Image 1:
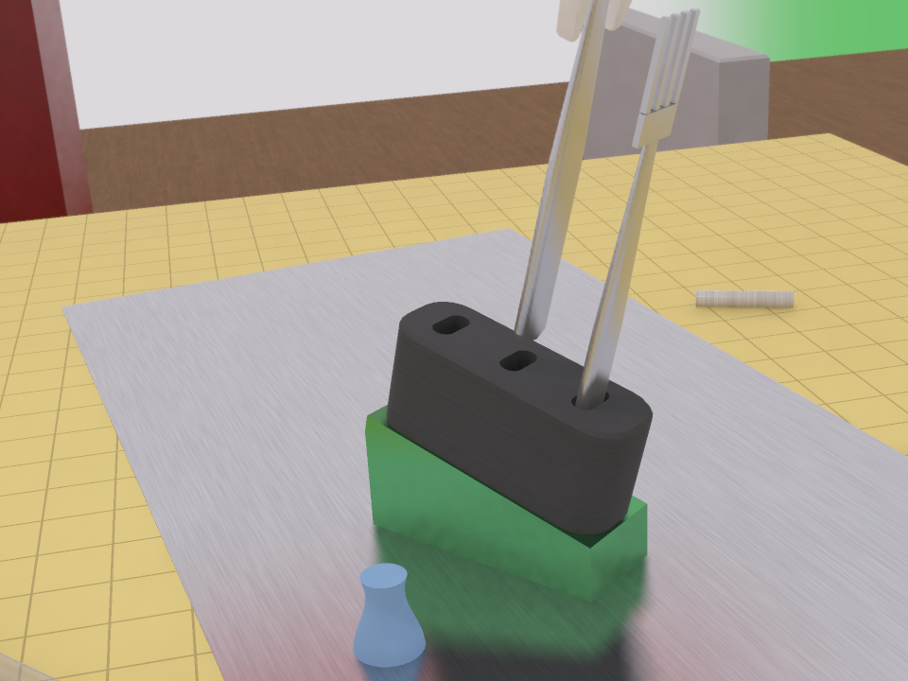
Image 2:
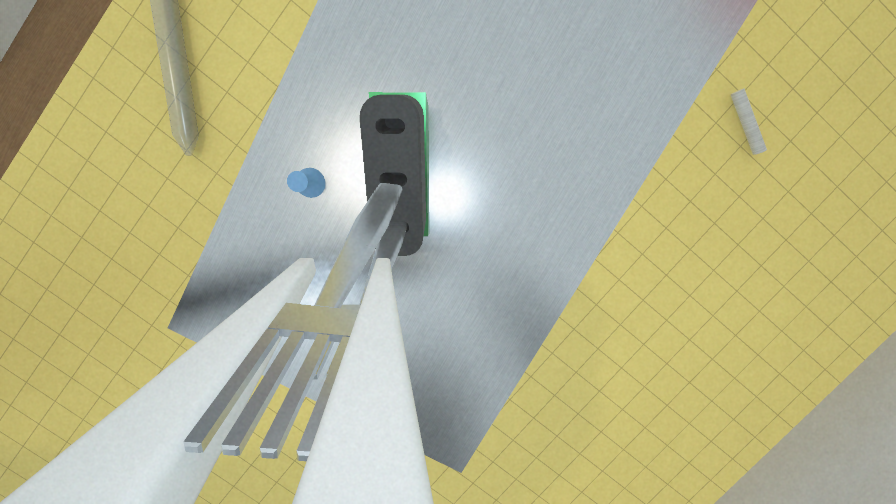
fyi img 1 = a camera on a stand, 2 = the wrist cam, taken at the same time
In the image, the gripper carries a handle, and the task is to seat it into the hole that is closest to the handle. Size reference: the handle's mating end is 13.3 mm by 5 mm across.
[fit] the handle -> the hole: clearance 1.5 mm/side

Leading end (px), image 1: (527, 339)
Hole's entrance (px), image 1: (518, 360)
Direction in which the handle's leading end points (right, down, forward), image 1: [-0.15, 0.85, 0.50]
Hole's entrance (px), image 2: (393, 179)
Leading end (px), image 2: (391, 186)
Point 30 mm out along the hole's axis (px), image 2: (385, 192)
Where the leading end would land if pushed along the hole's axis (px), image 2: (393, 182)
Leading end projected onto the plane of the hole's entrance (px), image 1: (523, 362)

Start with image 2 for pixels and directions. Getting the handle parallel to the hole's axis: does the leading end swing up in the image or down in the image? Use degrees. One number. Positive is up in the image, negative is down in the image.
0

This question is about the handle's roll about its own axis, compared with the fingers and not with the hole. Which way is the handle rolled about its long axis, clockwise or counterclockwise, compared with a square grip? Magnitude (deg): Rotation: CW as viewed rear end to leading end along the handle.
Clockwise, 8°

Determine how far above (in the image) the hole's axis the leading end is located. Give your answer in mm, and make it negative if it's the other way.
-1.9

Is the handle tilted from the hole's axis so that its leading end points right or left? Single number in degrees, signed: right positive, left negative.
0

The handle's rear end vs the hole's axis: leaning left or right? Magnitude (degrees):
0°

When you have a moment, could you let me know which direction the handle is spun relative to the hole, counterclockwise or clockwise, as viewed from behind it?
Clockwise

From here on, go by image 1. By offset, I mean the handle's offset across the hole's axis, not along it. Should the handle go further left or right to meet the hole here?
left
